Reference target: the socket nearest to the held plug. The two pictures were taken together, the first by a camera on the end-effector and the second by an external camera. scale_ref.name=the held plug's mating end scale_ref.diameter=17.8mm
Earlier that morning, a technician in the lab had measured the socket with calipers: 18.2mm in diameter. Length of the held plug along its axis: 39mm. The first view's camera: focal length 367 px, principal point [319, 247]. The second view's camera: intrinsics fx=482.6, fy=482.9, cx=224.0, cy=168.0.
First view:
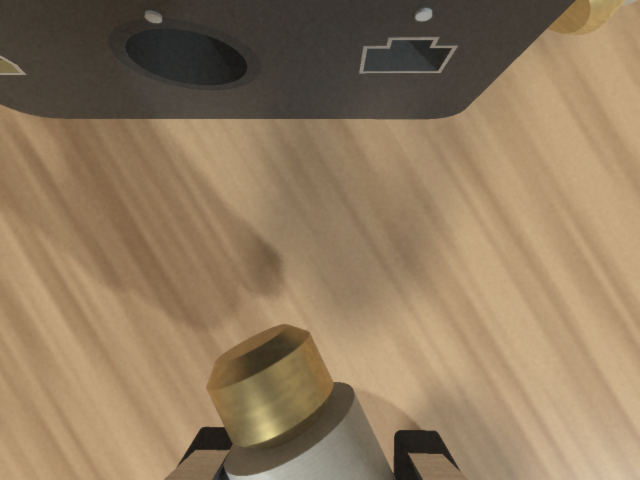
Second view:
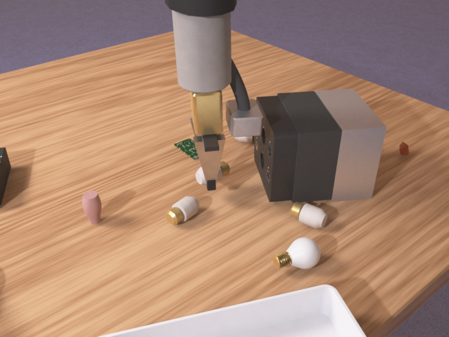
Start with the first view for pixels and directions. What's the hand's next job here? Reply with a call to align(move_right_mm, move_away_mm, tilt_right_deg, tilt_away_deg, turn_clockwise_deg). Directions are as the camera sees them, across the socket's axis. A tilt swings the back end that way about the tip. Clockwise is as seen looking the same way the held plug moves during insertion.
align(-10.0, 4.0, -25, 8, 0)
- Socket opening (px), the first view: [189, 61]
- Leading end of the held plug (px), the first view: [252, 342]
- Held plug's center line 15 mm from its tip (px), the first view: [292, 427]
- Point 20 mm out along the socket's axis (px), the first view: [188, 186]
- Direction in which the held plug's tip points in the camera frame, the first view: [-0.43, -0.90, 0.00]
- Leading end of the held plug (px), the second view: [227, 167]
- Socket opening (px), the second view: [262, 160]
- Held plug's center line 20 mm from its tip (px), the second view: [212, 172]
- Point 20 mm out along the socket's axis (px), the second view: [245, 161]
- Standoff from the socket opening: 45 mm
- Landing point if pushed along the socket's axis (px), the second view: [264, 164]
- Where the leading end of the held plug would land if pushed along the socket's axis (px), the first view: [254, 58]
